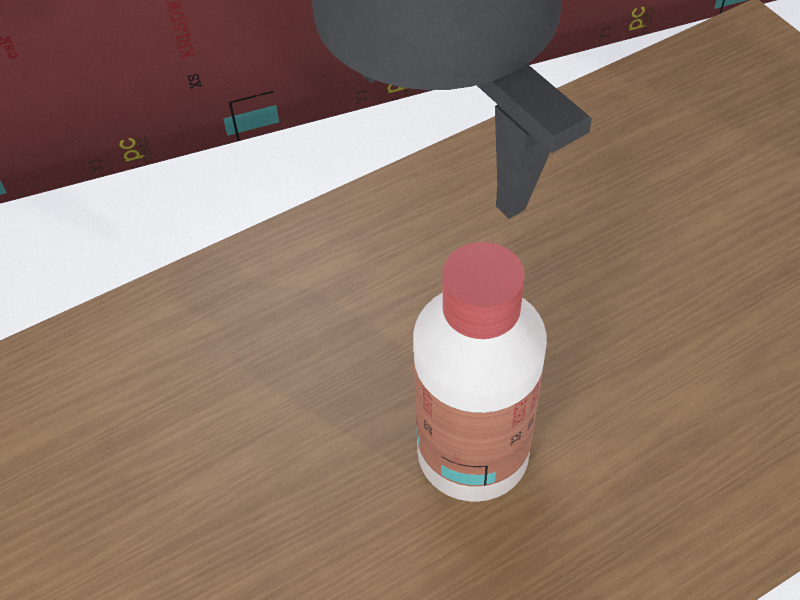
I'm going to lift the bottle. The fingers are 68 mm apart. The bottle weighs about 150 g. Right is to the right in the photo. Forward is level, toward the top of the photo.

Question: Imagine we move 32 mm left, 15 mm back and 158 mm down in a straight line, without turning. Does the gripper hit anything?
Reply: Yes.
